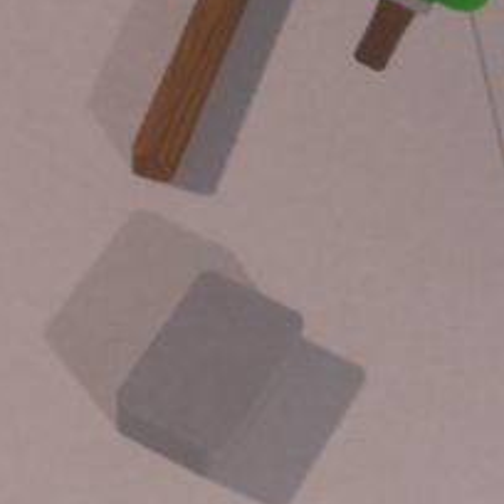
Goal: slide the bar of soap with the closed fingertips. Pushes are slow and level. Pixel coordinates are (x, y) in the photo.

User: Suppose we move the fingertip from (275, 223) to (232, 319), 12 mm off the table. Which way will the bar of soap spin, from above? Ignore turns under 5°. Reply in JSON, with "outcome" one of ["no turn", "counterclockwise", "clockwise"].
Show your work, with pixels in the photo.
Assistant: In the photo, it goes mostly down.
The center of mass is at (209, 373).
The push's line passes through the center of mass.
Pushing down, through the center of mass, slides it with almost no turn.
Answer: {"outcome": "no turn"}
